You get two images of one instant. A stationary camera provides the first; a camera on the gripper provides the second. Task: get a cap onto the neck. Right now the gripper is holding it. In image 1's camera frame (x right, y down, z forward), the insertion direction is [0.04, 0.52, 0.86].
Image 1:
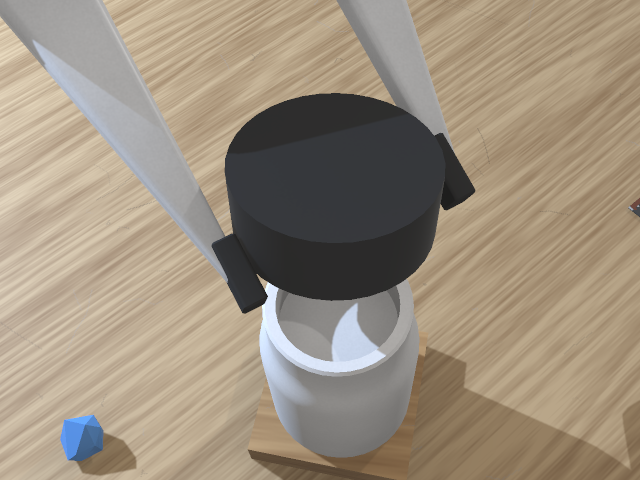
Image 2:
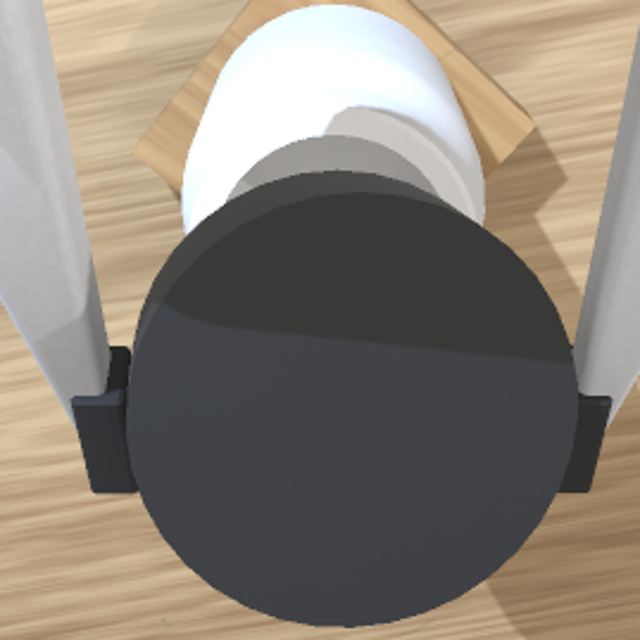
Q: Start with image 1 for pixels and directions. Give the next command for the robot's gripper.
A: Tilt the cap's rear end 2 degrees to the left and 11 degrees nearer to the camera, pivoting on its leading end. Then push it straight on.
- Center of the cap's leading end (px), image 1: (334, 220)
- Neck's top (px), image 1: (337, 303)
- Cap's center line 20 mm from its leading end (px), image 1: (334, 164)
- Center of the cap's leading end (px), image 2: (334, 376)
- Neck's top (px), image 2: (333, 256)
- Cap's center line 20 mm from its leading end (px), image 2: (355, 421)
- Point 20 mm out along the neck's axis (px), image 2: (333, 298)
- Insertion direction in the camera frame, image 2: [0.00, -0.50, 0.86]
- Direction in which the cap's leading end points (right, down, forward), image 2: [-0.12, -0.37, 0.92]
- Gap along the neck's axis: 49 mm
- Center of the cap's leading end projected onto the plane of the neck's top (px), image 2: (333, 256)
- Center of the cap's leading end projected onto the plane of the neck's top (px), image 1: (337, 302)
